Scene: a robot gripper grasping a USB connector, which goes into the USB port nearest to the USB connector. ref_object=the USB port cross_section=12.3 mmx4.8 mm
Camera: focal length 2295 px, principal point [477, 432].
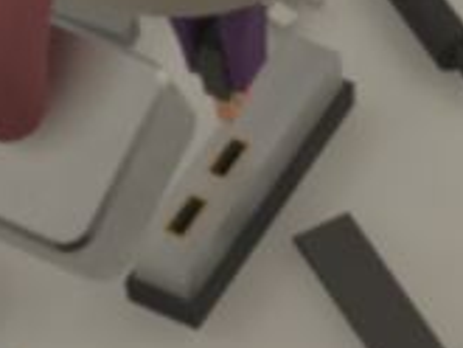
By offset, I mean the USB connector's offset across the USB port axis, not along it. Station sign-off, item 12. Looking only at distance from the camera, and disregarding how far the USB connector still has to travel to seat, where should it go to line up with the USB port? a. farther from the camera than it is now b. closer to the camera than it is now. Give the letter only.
b

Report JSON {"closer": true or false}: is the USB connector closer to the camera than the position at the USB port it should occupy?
{"closer": false}

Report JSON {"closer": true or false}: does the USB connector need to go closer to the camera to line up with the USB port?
{"closer": true}

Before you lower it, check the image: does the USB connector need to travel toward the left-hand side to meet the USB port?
Yes

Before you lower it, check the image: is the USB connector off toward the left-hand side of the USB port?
No
